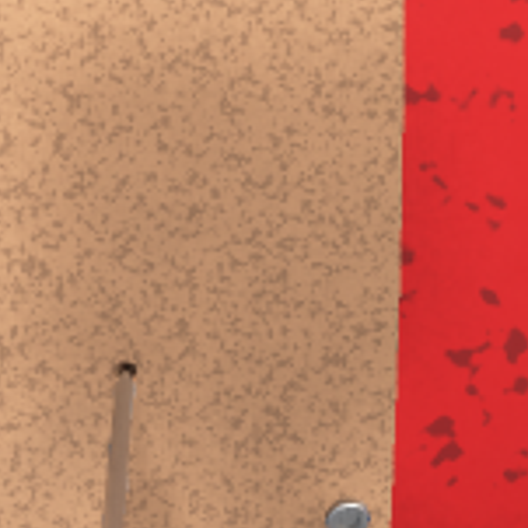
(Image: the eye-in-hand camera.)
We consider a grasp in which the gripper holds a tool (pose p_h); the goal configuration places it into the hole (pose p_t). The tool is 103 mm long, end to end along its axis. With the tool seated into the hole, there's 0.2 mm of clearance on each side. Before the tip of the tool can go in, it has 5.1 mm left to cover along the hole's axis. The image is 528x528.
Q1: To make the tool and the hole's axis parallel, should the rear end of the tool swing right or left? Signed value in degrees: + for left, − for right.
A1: -4
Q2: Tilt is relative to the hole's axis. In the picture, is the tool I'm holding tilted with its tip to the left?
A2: No
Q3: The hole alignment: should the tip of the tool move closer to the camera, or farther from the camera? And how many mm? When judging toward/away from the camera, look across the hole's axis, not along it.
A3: 2.8 mm farther
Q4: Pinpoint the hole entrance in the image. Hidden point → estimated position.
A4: [124, 372]
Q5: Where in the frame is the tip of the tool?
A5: [125, 371]
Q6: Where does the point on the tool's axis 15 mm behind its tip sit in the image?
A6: [120, 440]
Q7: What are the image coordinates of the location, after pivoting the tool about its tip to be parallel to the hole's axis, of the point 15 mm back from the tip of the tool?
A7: [130, 440]
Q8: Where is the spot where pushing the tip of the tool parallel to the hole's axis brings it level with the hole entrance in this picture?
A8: [124, 350]
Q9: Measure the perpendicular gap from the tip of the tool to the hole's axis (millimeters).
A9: 2.8
